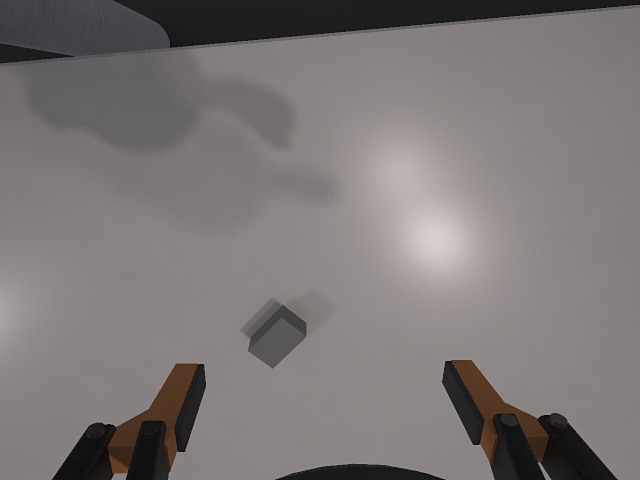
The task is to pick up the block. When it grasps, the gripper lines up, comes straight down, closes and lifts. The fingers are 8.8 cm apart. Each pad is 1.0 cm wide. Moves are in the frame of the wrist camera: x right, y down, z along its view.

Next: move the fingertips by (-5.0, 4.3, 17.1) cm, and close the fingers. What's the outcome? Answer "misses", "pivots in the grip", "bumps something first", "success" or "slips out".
slips out

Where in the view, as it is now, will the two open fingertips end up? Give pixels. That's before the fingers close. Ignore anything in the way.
(204, 355) and (315, 354)

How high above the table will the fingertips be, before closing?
1.3 cm

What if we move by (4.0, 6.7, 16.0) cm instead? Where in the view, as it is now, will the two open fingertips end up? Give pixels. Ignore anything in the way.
(317, 391) and (430, 389)

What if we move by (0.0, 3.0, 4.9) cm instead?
(234, 401) and (412, 398)

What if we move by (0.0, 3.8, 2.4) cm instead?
(221, 446) and (426, 441)

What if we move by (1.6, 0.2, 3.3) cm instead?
(262, 353) and (455, 351)

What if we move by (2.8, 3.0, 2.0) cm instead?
(286, 431) and (493, 426)

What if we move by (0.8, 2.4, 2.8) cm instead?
(242, 408) and (441, 404)

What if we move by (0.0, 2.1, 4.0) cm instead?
(230, 389) and (416, 386)

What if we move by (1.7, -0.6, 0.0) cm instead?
(251, 356) and (488, 354)
